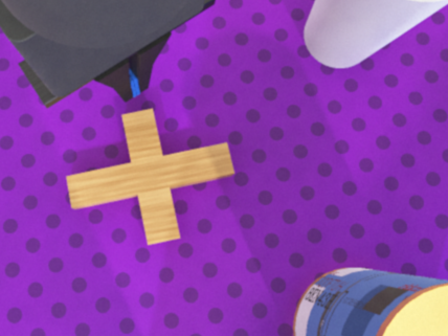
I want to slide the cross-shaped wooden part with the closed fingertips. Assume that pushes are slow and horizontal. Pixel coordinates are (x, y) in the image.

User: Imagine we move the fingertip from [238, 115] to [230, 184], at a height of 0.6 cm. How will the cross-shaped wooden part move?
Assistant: It slides, and turns clockwise by about 25° (seen from above).

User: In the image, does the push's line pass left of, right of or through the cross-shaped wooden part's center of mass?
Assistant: Right of it

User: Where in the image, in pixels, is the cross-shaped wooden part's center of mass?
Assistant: [150, 176]
